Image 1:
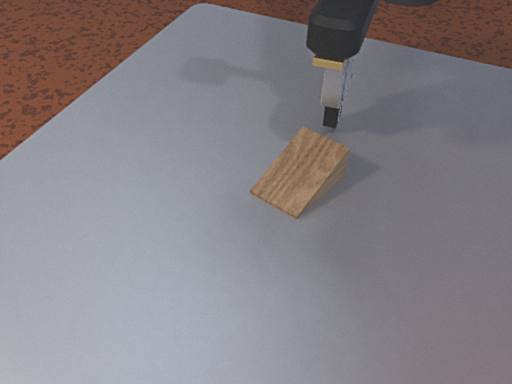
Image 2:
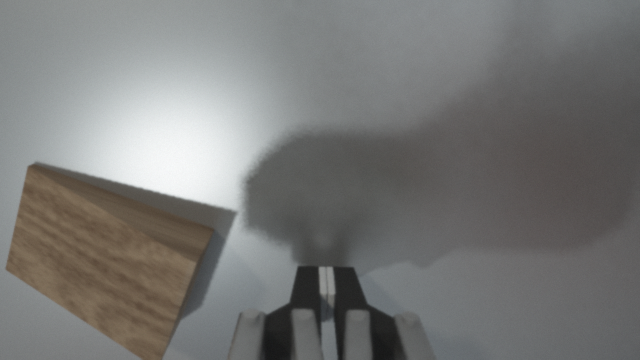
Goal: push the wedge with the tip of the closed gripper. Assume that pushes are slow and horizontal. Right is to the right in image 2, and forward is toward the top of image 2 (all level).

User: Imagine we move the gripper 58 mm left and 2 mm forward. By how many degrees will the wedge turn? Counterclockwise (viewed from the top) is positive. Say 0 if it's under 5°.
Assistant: 0

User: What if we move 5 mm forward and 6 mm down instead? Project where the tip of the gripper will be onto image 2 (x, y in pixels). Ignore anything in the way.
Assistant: (324, 259)

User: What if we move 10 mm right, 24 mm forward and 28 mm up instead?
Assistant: (362, 260)

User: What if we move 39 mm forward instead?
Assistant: (325, 180)

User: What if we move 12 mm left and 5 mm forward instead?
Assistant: (292, 268)

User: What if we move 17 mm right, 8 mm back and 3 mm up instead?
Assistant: (370, 303)
